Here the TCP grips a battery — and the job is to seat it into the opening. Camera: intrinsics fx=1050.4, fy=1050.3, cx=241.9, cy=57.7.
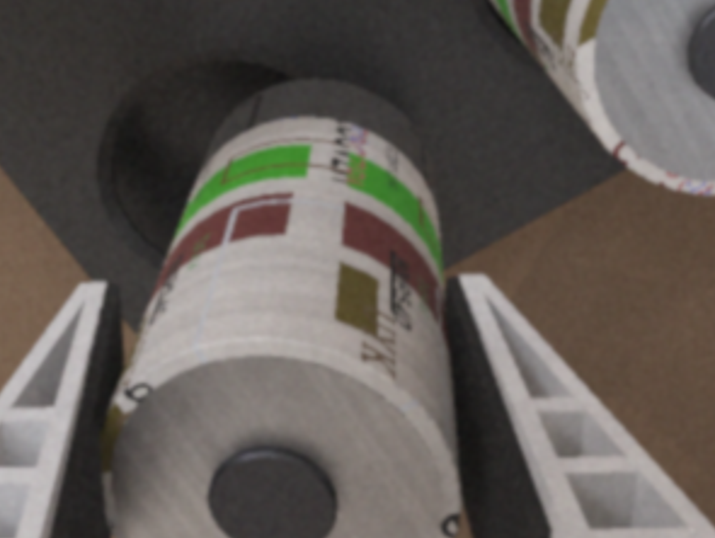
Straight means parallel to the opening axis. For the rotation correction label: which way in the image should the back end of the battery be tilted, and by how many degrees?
Right, 8°
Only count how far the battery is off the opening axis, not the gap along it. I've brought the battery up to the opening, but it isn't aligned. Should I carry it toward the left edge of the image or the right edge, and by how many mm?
The left edge, 12.9 mm
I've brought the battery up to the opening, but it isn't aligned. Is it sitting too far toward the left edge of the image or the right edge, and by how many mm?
The right edge, 12.9 mm
